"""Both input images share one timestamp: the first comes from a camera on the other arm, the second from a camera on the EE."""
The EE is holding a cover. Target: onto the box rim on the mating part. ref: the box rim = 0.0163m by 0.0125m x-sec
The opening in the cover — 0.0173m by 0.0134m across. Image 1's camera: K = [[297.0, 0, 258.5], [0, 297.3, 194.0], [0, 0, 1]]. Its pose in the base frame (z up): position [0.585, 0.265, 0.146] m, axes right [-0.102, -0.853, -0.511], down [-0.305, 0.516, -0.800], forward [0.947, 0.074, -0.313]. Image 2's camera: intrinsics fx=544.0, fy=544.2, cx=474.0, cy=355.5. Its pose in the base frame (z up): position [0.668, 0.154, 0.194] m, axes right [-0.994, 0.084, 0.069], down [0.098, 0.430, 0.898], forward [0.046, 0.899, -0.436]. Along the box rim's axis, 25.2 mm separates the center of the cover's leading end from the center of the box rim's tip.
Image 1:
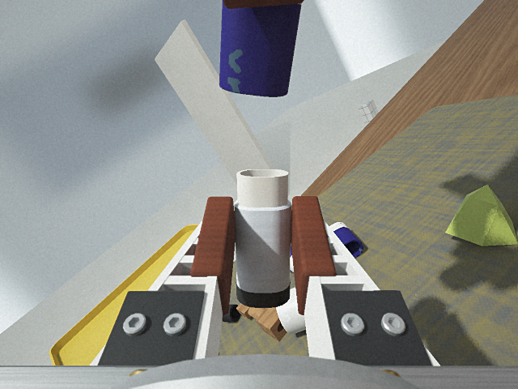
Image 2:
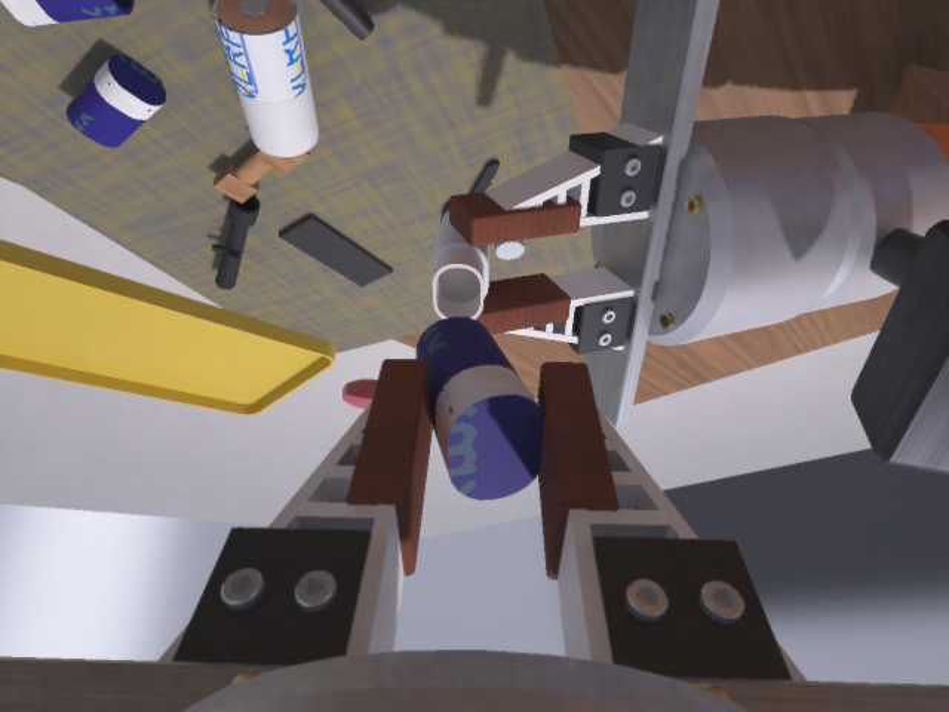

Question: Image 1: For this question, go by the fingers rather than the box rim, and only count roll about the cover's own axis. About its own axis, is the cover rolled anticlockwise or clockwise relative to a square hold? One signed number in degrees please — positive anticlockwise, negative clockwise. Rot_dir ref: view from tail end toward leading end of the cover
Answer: 1
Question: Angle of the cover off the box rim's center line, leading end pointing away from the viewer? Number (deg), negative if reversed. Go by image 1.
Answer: 16
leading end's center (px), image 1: (253, 89)
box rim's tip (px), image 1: (262, 172)
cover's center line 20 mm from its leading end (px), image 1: (261, 9)
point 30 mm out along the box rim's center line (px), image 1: (261, 71)
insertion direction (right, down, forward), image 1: [0.01, 0.96, 0.27]
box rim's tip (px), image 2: (458, 294)
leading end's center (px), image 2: (454, 360)
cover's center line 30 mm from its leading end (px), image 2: (494, 442)
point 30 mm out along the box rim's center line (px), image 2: (450, 363)
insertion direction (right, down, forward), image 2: [0.03, -0.56, 0.83]
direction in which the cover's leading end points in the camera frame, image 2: [-0.25, -0.44, 0.86]
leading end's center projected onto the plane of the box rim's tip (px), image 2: (460, 303)
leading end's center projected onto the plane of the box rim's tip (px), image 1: (254, 173)
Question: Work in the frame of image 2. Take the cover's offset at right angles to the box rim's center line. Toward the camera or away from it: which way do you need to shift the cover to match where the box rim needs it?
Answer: Toward
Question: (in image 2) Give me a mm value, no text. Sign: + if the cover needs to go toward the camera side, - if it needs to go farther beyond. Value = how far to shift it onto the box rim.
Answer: 2.4
